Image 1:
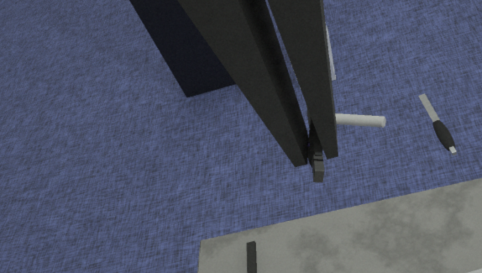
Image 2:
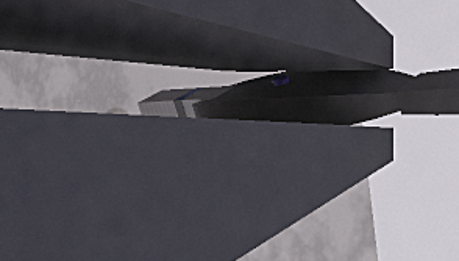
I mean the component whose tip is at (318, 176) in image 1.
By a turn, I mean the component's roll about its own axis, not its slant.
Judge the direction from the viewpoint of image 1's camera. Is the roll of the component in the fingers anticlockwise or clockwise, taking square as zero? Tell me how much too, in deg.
clockwise, 22 degrees
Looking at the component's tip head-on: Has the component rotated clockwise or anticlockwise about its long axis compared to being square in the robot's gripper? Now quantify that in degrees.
clockwise, 22 degrees
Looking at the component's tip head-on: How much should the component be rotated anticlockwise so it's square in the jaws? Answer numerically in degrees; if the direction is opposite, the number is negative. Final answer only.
+22
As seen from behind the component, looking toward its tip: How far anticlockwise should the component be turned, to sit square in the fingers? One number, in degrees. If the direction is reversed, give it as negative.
-22
